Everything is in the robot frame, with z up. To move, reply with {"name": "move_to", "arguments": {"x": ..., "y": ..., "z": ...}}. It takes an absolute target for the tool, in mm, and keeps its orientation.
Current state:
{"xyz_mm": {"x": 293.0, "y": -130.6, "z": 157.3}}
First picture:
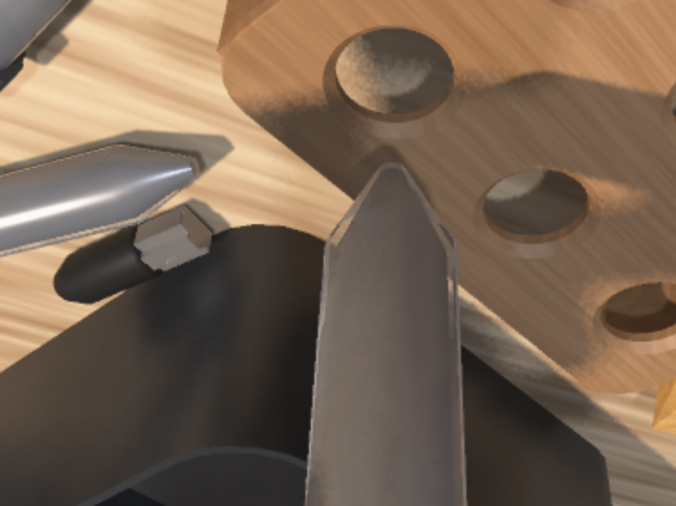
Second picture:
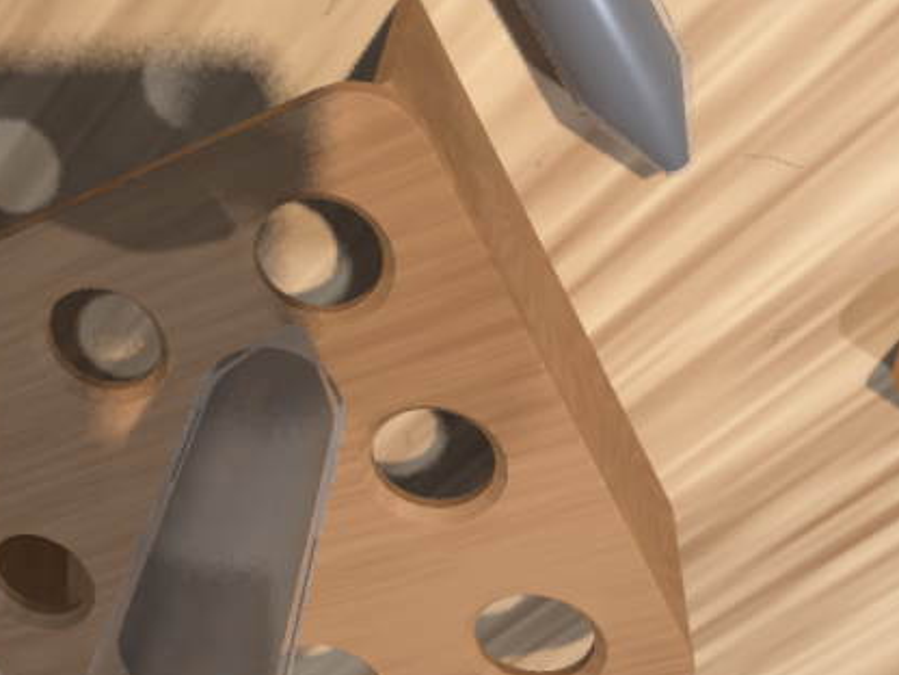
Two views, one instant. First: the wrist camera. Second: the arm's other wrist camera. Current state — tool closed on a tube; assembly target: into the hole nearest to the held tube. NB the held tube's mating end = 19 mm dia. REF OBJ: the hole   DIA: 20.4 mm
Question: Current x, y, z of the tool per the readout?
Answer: {"x": 293.0, "y": -130.6, "z": 157.3}
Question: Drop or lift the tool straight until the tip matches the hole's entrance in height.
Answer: {"name": "move_to", "arguments": {"x": 293.0, "y": -130.6, "z": 135.2}}
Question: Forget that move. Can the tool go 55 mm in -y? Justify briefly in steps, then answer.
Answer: Now at {"x": 293.0, "y": -130.6, "z": 157.3}
Move by {"x": 0.0, "y": -55.0, "z": 0.0}
x: 293.0 + 0.0 = 293.0
y: -130.6 - 55.0 = -185.6
z: 157.3 + 0.0 = 157.3
Answer: {"name": "move_to", "arguments": {"x": 293.0, "y": -185.6, "z": 157.3}}
